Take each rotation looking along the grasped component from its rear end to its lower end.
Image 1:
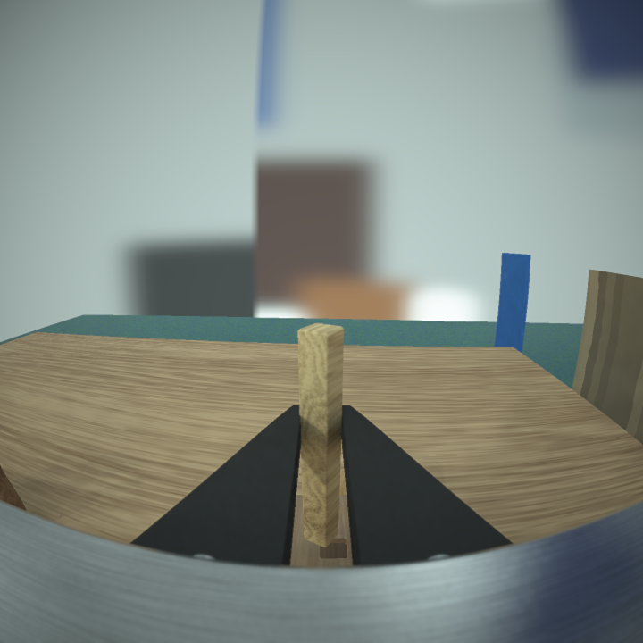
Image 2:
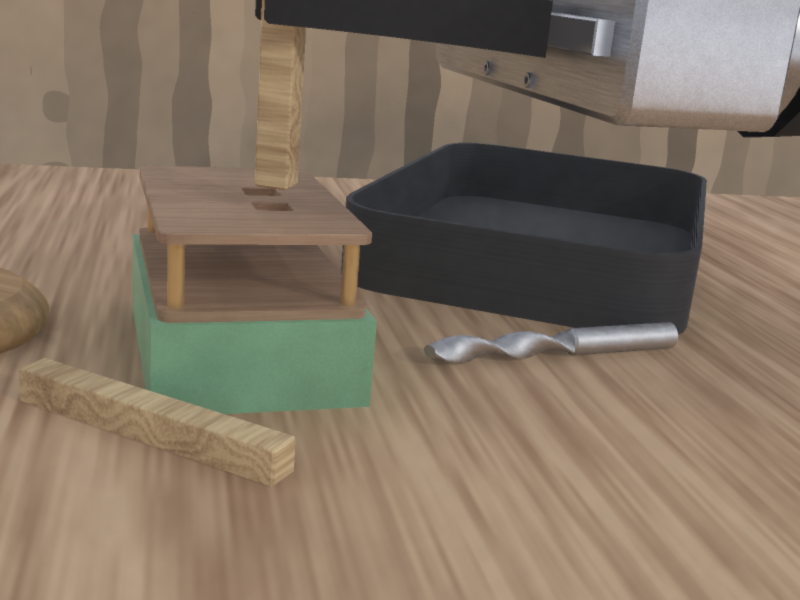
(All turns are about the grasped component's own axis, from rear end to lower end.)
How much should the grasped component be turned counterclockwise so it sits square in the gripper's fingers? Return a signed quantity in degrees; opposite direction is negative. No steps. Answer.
31

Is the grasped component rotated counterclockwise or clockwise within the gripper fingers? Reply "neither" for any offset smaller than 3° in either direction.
clockwise
